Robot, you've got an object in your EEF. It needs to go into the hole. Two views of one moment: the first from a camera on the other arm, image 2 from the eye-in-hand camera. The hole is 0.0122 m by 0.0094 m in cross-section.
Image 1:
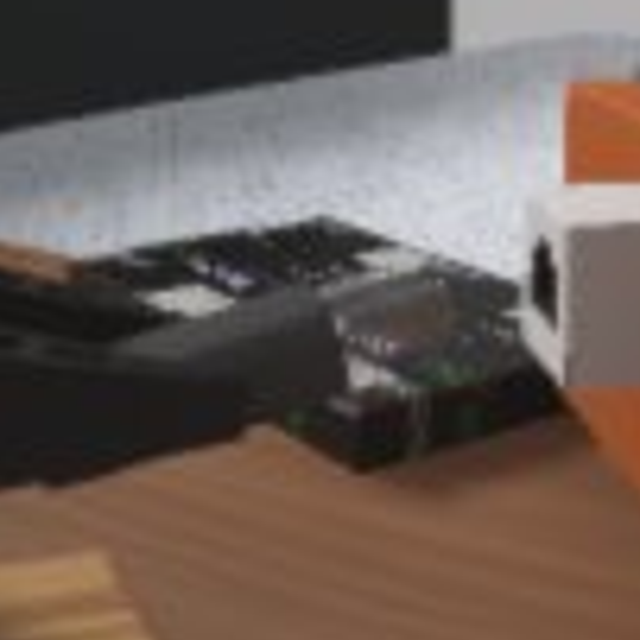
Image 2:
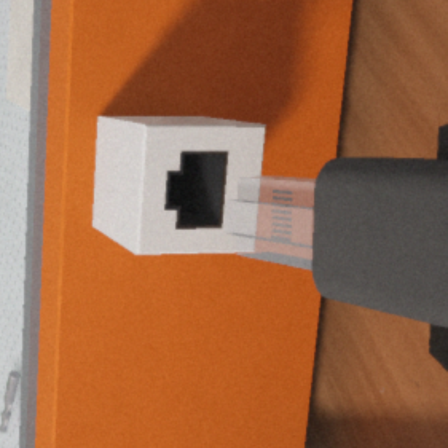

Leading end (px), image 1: [439, 297]
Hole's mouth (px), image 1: [544, 286]
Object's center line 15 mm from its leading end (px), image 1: [330, 334]
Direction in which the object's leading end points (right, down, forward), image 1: [0.90, -0.30, 0.30]
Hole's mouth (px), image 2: [201, 190]
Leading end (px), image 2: [252, 214]
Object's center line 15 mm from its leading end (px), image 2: [344, 226]
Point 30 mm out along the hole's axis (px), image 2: [320, 230]
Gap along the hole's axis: 14 mm
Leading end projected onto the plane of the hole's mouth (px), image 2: [207, 198]
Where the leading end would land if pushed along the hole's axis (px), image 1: [541, 291]
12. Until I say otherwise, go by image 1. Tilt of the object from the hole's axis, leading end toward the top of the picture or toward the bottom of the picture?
Up
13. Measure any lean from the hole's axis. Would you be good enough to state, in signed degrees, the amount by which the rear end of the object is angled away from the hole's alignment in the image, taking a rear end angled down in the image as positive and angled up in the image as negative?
+15.4°
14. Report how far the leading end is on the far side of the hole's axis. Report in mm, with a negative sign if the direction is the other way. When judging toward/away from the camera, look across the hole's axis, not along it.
2
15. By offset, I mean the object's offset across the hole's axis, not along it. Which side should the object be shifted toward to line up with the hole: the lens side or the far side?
the lens side
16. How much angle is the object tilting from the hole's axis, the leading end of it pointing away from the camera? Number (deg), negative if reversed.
1.0
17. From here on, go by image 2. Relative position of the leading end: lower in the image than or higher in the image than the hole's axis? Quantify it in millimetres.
1 mm lower
